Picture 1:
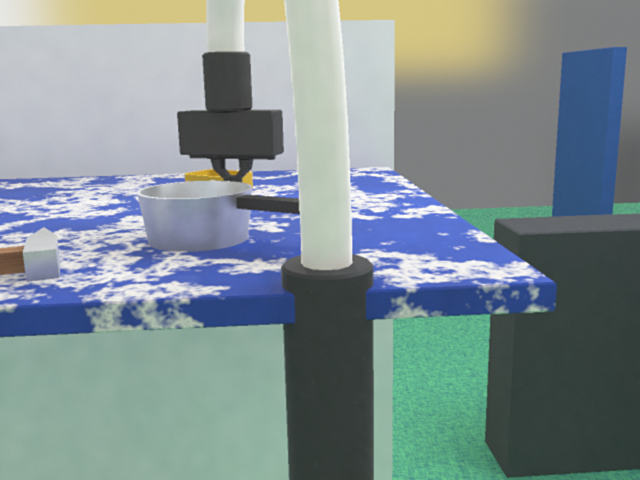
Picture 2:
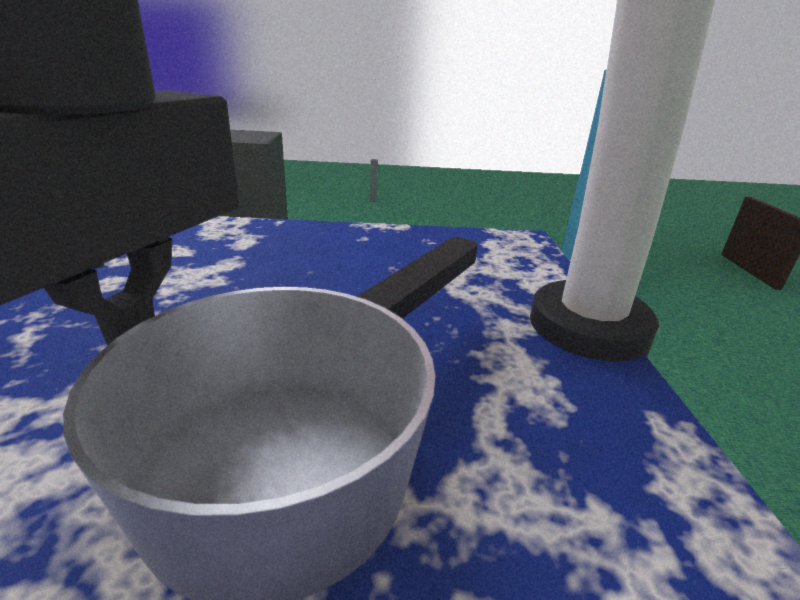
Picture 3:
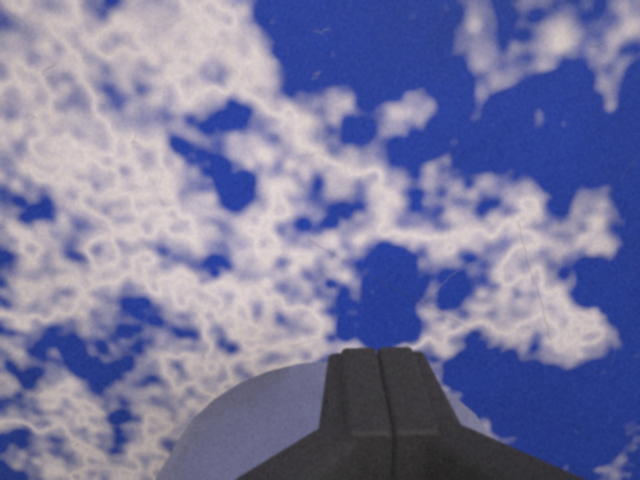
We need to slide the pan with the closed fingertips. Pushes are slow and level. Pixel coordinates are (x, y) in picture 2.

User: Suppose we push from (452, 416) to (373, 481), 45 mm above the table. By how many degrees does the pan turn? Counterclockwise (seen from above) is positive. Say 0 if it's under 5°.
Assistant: -26
